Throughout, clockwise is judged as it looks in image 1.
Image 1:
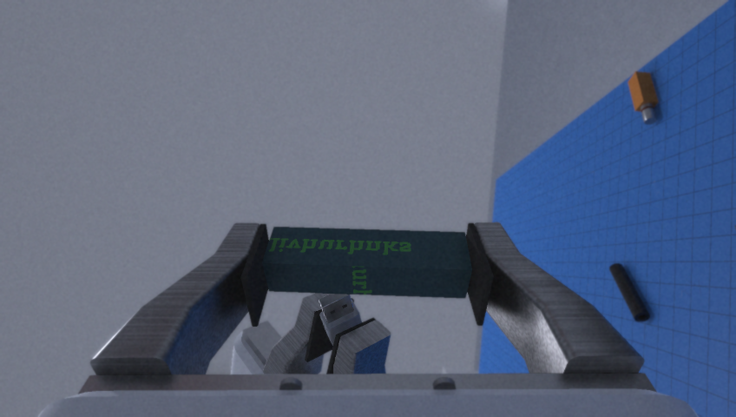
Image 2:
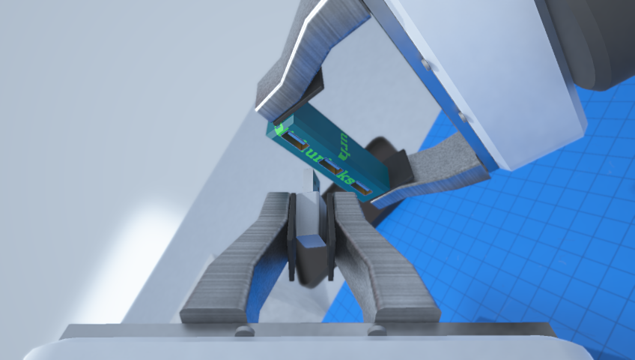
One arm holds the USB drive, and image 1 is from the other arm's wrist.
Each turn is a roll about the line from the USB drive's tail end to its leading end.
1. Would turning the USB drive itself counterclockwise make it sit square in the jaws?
yes
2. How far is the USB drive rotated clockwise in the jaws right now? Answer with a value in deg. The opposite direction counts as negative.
16
